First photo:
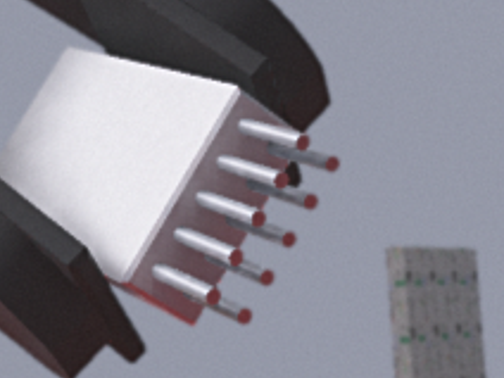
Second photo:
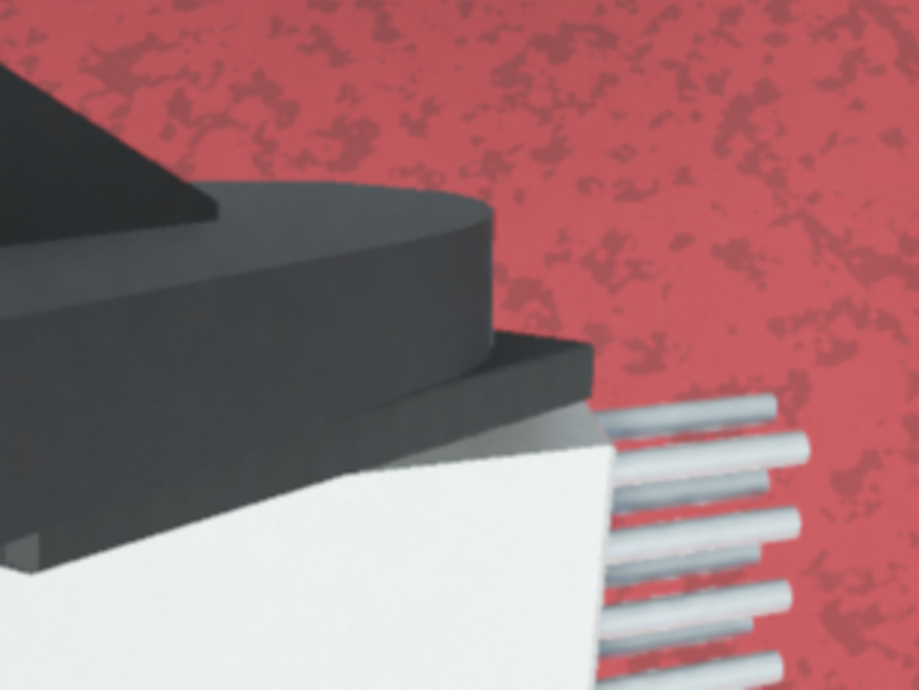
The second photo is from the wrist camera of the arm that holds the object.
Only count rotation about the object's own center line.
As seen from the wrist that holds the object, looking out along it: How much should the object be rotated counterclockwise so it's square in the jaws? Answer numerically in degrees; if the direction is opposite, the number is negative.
14
